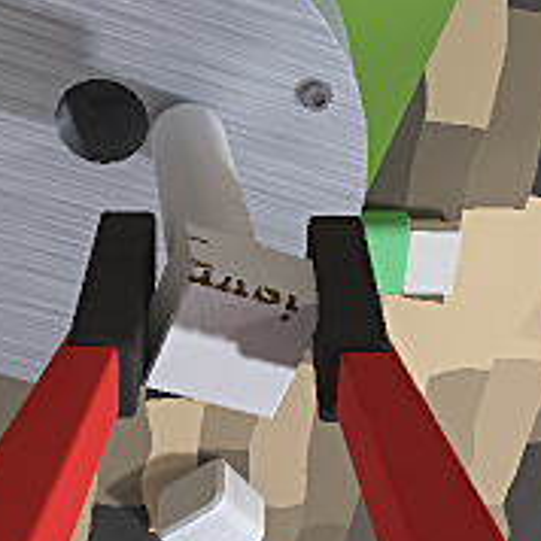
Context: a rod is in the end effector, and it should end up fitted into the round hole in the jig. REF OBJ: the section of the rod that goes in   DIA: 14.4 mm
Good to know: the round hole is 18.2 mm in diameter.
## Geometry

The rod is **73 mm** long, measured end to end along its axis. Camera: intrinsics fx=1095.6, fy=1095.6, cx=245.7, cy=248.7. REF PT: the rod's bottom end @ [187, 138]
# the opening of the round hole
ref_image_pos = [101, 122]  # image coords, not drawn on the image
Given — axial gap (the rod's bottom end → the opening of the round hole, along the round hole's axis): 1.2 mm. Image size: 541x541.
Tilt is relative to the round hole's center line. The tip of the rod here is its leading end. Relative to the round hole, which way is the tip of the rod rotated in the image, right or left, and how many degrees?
Left, 7 degrees
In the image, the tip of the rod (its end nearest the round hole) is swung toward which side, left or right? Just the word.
left
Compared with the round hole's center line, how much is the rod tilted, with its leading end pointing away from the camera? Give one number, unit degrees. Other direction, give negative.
5
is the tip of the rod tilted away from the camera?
yes
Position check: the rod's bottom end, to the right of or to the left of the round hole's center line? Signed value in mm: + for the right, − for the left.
17
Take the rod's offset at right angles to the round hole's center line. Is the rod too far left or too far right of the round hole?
right
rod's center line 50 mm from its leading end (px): [216, 265]
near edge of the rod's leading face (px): [193, 103]
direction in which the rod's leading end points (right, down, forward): [-0.14, -0.48, 0.86]
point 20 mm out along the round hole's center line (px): [89, 171]
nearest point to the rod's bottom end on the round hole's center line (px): [101, 124]
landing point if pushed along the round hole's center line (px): [187, 135]
